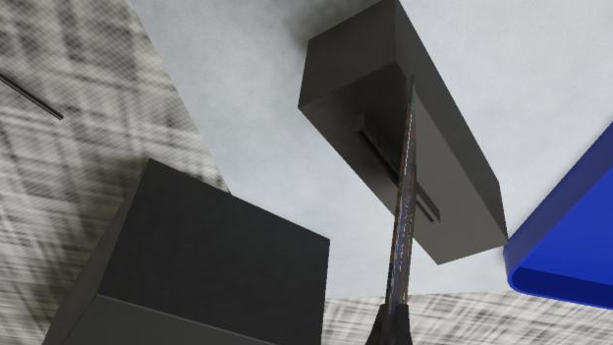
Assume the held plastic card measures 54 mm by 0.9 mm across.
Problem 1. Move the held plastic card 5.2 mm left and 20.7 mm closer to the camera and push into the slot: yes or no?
No. That move goes the wrong way. Swing the held plastic card's back end 6° right and 3° closer to the camera, pivoting on its tip. Roll it 27° counterclockwise, as seen from its back end. Move the held plastic card 5.2 mm left and 20.7 mm farther from the camera. Then guide it straight in.
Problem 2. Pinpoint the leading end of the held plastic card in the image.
(414, 142)
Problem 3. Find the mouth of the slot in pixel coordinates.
(400, 182)
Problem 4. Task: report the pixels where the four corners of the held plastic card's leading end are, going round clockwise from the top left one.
(411, 78), (414, 78), (416, 191), (414, 191)
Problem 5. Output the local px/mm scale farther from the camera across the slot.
1.9
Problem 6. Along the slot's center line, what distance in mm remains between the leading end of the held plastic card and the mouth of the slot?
1.6 mm
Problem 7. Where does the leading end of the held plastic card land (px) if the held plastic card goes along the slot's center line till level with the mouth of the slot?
(414, 139)
